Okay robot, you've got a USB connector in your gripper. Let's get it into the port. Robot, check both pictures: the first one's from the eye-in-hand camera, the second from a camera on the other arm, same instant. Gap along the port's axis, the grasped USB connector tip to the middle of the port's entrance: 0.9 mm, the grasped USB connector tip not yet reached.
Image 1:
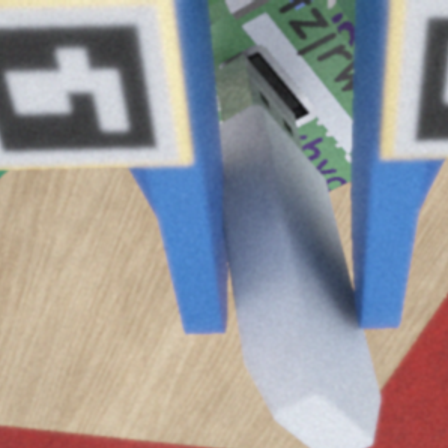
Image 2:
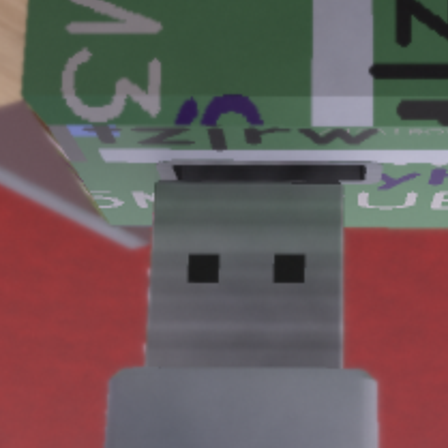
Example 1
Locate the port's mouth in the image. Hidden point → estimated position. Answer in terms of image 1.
(269, 91)
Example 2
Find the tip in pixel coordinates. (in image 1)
(255, 94)
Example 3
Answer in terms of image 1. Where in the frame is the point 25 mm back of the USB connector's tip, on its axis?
(284, 233)
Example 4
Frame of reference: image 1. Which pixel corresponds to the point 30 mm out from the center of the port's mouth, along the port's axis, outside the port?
(282, 273)
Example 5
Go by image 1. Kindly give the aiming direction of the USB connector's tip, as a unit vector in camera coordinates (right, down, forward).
[-0.17, -0.77, 0.62]
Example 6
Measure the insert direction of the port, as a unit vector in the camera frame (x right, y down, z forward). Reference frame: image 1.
[-0.08, -0.81, 0.58]
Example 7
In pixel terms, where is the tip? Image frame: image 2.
(250, 190)
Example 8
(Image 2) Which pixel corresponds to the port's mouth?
(270, 172)
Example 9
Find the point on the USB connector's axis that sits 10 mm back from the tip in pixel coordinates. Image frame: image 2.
(245, 347)
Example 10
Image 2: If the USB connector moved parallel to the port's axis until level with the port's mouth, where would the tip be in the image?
(250, 177)
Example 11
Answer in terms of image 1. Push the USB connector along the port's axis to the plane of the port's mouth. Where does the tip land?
(254, 89)
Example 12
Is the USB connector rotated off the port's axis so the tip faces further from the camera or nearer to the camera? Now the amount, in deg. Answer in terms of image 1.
3° further
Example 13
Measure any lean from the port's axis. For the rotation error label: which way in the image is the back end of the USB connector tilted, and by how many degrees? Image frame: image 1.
Right, 5°
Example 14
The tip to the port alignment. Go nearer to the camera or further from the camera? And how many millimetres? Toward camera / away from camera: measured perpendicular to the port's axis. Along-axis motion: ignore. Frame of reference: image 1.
0.5 mm further
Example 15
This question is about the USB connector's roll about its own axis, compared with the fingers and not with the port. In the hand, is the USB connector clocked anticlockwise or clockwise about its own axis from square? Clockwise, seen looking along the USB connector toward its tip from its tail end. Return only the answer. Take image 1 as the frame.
anticlockwise
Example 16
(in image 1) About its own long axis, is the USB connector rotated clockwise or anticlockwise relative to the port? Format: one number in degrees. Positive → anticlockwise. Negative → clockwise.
0
